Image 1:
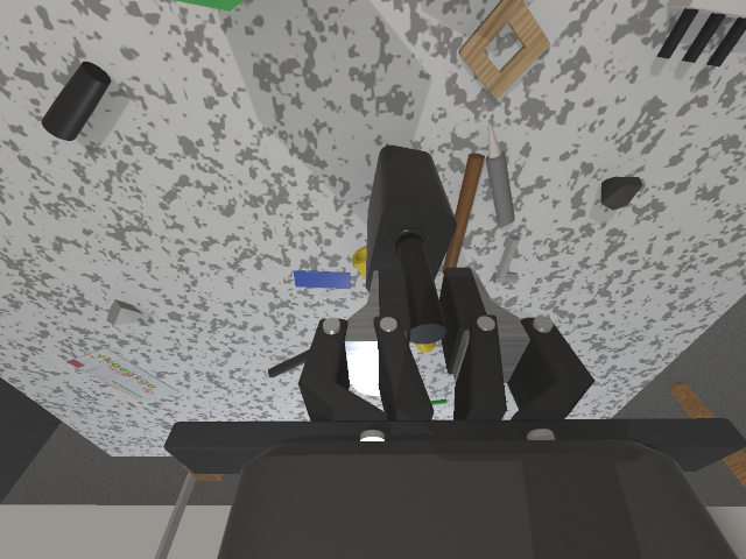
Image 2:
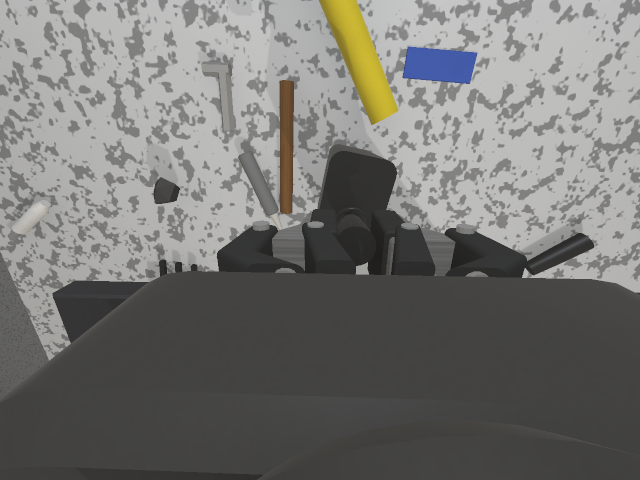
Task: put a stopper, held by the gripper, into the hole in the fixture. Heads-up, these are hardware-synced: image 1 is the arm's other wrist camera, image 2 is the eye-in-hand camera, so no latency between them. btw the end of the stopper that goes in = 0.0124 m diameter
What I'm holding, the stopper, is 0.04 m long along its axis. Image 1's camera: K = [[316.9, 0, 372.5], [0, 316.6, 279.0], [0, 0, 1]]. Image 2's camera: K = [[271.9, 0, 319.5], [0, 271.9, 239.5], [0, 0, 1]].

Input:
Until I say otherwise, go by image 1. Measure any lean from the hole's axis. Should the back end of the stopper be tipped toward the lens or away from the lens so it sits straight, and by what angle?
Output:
Toward the lens, 10°
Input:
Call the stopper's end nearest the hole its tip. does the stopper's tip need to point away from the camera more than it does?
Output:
yes
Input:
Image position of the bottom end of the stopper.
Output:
[410, 247]
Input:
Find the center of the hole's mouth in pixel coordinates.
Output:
[410, 246]
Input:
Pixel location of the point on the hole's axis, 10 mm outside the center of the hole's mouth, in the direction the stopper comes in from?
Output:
[412, 261]
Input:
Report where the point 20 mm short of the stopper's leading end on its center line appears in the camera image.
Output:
[417, 286]
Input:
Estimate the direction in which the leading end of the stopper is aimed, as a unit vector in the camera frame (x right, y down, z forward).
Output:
[-0.05, -0.77, 0.64]
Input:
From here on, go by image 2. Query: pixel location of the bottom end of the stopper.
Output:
[351, 225]
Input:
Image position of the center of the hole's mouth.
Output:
[351, 224]
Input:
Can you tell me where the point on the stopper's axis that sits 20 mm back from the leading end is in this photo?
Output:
[353, 234]
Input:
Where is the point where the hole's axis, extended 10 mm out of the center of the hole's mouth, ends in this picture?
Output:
[353, 232]
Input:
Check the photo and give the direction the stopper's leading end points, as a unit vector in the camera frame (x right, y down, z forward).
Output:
[0.08, -0.22, 0.97]
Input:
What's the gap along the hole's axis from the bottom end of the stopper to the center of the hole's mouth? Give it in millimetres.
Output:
1.0 mm
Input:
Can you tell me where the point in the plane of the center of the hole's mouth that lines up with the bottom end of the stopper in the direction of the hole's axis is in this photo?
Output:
[351, 225]
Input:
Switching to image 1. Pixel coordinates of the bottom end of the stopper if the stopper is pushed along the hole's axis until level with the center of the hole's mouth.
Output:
[410, 246]
